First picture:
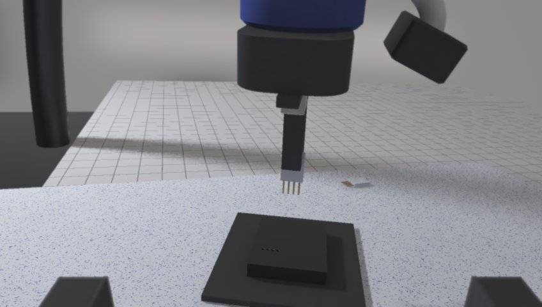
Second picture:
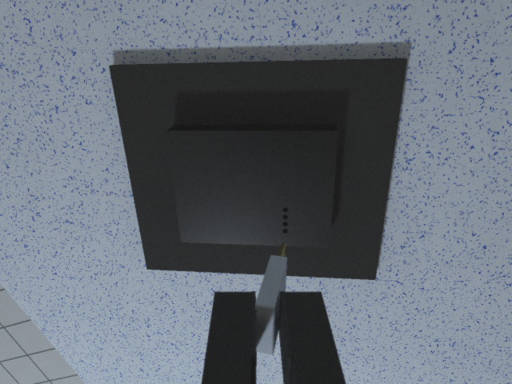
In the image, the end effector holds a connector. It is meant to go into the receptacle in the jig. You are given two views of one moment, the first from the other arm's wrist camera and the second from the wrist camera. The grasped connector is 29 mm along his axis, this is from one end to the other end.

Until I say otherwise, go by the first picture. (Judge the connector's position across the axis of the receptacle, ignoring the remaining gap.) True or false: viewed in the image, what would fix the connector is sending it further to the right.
False
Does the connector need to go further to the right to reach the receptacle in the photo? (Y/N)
N
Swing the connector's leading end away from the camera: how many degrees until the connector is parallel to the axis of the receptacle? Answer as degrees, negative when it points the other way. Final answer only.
+7
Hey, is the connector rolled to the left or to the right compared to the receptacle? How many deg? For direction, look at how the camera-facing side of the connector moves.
2° left
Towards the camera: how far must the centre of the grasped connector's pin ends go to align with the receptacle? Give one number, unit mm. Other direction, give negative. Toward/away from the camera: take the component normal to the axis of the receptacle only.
-0.9
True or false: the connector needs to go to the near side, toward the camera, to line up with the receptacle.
False
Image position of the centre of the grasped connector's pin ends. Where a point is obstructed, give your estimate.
[290, 193]
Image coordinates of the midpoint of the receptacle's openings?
[270, 249]
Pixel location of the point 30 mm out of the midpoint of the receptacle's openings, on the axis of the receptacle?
[272, 211]
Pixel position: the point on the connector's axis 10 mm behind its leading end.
[291, 179]
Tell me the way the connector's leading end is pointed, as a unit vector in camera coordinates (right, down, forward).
[-0.07, 0.98, 0.20]
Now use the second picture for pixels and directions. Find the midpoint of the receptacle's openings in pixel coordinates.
[285, 220]
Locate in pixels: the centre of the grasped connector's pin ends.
[283, 259]
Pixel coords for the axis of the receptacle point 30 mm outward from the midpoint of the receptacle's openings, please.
[283, 261]
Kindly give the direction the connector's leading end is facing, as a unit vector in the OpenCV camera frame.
[0.23, -0.40, 0.89]
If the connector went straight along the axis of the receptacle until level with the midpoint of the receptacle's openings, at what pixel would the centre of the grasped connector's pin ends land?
[286, 196]
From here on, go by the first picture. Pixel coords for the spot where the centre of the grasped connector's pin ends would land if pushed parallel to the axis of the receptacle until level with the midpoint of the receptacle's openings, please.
[286, 251]
